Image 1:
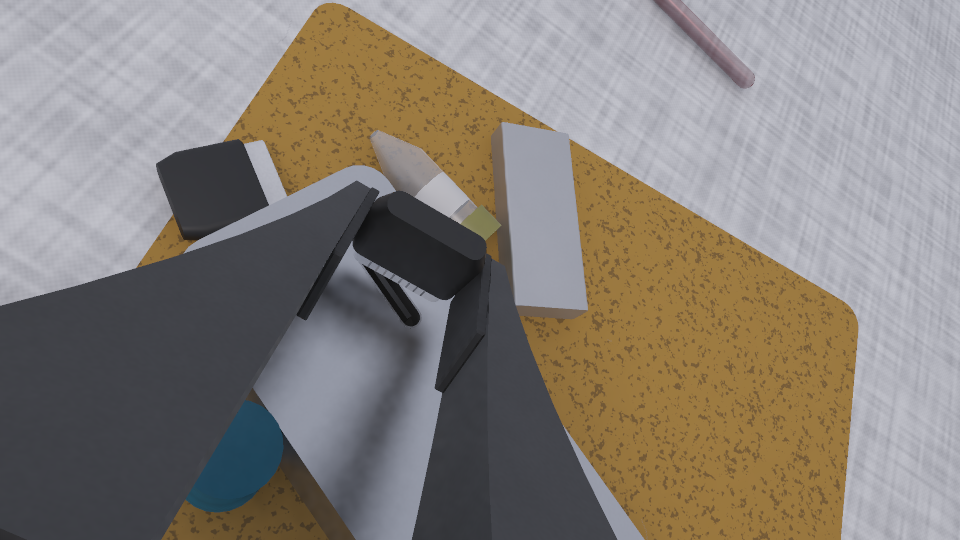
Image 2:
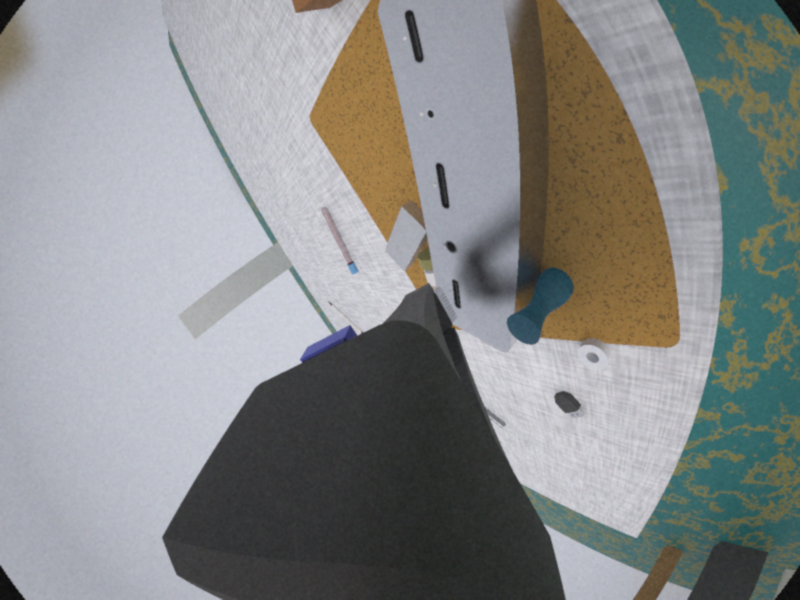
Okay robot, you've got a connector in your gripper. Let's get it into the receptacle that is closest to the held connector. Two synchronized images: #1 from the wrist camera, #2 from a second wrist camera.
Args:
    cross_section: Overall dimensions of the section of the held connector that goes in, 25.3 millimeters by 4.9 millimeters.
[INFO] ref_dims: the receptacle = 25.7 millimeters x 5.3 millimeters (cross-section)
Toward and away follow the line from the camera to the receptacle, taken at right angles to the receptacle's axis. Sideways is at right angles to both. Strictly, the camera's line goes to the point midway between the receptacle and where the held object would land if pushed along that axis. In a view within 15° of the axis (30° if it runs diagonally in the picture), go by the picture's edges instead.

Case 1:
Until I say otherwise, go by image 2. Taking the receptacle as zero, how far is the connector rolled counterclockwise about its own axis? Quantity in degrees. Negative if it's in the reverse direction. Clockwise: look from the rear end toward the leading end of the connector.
+28
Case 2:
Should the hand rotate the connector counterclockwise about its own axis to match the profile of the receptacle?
No
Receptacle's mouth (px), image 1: [388, 285]
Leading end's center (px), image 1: [397, 274]
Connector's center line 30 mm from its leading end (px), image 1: [435, 228]
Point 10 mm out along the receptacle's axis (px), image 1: [398, 273]
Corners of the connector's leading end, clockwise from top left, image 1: [359, 242], [443, 289], [436, 305], [350, 257]
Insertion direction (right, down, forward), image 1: [-0.38, 0.35, 0.86]
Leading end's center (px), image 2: [447, 302]
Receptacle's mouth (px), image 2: [456, 294]
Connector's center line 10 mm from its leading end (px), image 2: [437, 312]
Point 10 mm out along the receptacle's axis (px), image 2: [446, 303]
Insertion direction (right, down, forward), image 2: [0.71, -0.58, 0.40]
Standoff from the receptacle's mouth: 9.1 mm
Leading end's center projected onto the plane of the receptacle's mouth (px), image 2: [456, 294]
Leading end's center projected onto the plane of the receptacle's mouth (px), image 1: [388, 285]
